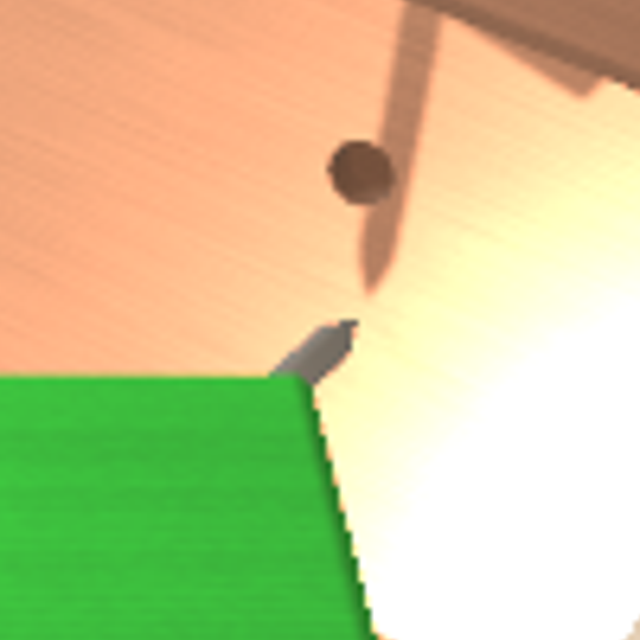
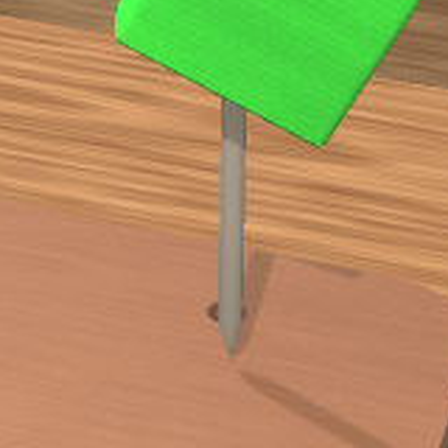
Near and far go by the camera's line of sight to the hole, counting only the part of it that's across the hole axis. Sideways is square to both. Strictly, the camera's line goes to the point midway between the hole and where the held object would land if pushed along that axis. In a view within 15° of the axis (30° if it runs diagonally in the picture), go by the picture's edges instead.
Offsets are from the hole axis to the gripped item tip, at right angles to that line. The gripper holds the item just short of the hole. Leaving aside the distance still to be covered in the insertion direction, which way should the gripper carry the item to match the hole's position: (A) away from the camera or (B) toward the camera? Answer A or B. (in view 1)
B
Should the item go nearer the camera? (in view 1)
Yes
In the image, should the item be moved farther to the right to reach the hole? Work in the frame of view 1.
No
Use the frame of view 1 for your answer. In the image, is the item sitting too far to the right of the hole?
Yes
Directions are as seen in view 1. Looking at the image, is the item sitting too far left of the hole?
No
